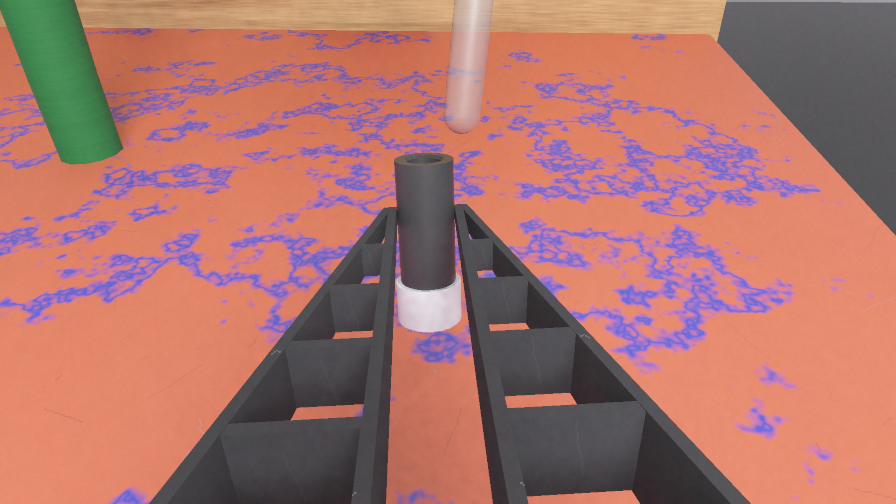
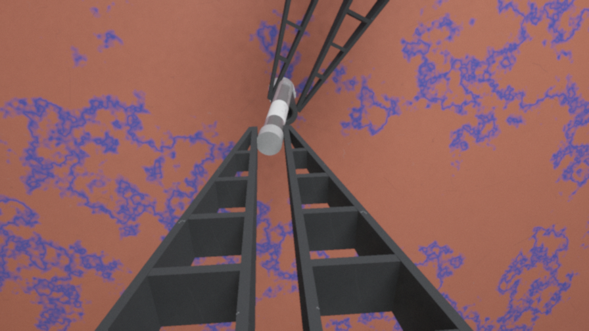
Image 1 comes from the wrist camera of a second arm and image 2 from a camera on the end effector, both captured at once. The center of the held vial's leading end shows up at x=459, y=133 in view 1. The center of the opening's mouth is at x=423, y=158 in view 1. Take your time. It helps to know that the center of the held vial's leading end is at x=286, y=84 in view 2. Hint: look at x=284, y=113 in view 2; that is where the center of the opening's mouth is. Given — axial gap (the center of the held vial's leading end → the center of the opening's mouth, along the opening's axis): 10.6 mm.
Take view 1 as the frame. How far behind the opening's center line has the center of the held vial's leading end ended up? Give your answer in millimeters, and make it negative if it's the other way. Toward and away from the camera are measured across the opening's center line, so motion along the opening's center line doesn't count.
-20.3
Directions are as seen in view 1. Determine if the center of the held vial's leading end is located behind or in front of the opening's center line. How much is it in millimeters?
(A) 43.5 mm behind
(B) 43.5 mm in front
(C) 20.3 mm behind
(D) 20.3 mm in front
D
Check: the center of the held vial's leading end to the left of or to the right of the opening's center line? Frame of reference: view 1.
right
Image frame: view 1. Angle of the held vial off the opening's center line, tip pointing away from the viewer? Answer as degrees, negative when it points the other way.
-4
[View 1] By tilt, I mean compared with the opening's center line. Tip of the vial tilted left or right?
Left
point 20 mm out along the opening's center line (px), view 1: x=420, y=87
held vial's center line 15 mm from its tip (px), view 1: x=466, y=70
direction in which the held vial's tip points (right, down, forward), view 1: [-0.10, 0.95, 0.30]
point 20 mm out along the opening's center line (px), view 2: x=286, y=125
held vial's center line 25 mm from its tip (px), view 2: x=282, y=98
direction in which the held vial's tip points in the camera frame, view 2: [0.07, -0.48, 0.88]
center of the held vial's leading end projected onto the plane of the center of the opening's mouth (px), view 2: x=285, y=79
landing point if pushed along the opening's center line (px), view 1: x=460, y=175
